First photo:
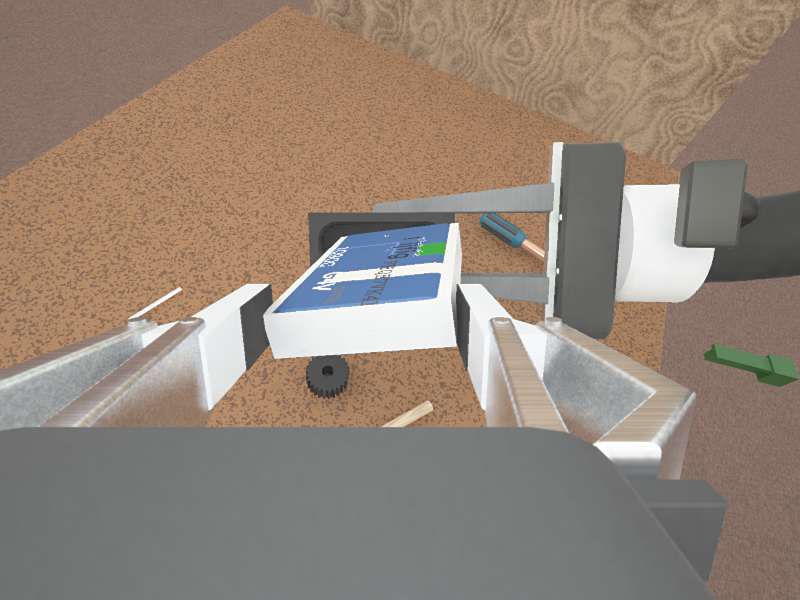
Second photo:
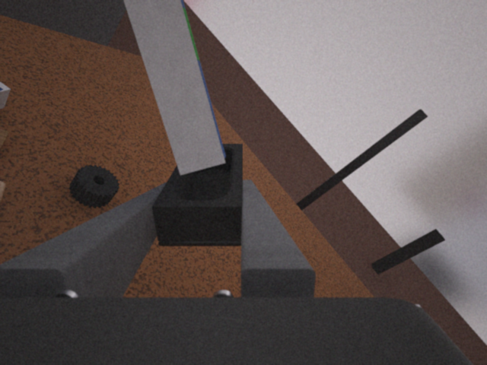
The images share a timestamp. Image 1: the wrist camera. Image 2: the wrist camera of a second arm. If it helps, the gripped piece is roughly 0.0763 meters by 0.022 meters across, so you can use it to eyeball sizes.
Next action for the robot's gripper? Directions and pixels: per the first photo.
Swing the gripped piece's tail end 10.6 deg right and 14.3 deg up in the image, pivoting on its tip. Roll it 8.3 deg clockwise, as seen from its tail end. Shift the gripped piece 11 mm left. Then guide it straight in.
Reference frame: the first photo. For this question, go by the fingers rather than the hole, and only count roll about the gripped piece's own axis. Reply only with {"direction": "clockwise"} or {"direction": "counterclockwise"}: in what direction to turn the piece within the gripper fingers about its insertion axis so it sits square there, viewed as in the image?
{"direction": "clockwise"}
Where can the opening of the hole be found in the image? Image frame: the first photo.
(382, 244)
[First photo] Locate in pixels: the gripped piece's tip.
(400, 245)
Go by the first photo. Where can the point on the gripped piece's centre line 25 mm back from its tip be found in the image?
(393, 257)
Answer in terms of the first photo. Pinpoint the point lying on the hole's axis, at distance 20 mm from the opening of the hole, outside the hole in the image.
(382, 245)
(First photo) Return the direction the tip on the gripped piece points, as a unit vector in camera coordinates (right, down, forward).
[0.14, -0.40, 0.91]
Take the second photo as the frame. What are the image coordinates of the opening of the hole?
(209, 167)
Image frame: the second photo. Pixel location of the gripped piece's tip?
(205, 157)
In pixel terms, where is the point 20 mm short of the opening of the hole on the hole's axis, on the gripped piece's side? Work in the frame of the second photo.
(207, 135)
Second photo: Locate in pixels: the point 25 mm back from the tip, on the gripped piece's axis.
(192, 113)
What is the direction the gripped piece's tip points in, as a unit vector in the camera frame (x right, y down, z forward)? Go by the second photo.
[0.25, 0.94, 0.25]
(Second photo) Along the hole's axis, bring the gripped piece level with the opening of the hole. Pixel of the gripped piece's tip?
(206, 174)
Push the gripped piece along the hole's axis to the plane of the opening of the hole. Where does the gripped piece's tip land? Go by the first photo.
(399, 244)
